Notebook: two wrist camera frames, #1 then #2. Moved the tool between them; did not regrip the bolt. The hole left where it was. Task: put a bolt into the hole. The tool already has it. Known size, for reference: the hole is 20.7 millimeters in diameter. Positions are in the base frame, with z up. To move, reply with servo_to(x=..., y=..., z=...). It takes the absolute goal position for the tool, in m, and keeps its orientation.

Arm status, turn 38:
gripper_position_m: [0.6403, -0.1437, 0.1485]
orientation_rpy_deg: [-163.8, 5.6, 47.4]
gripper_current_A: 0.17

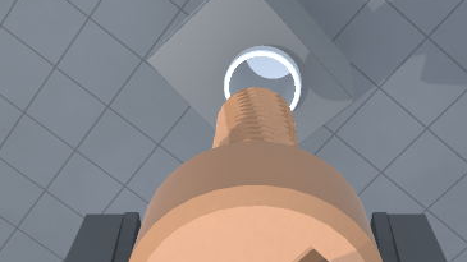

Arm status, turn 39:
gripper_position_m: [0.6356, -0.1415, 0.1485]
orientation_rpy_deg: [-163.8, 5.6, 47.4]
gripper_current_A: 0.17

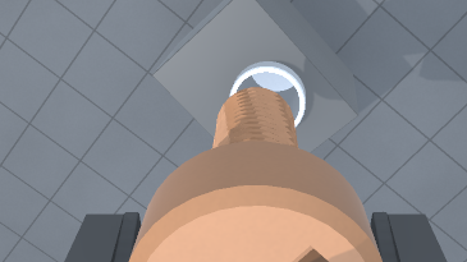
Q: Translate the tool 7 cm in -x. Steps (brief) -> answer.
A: Now at [0.6356, -0.1415, 0.1485]
Move by [-0.0700, 0.0000, 0.0000]
x: 0.6356 - 0.0700 = 0.5656
y: -0.1415 + 0.0000 = -0.1415
z: 0.1485 + 0.0000 = 0.1485
Answer: servo_to(x=0.5656, y=-0.1415, z=0.1485)
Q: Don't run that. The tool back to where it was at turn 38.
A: servo_to(x=0.6403, y=-0.1437, z=0.1485)
